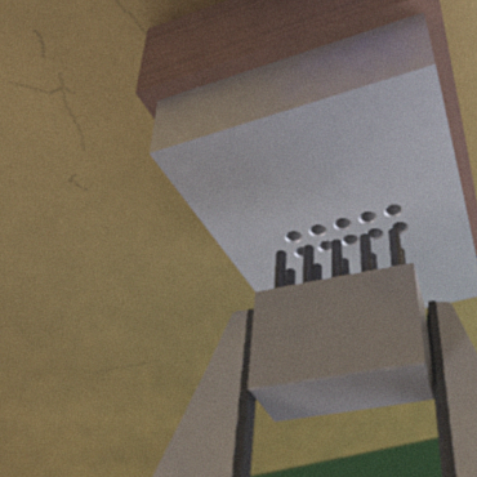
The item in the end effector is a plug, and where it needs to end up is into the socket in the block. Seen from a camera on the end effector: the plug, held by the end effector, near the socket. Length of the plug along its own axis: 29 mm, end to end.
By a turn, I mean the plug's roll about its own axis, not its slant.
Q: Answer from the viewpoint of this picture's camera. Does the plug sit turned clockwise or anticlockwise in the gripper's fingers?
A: Anticlockwise
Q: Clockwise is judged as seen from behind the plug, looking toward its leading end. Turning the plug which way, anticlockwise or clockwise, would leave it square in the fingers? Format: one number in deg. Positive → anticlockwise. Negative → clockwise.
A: -11
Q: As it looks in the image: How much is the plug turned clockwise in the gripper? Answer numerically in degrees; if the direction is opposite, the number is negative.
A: -11
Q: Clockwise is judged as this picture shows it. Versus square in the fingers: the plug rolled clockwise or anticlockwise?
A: Anticlockwise
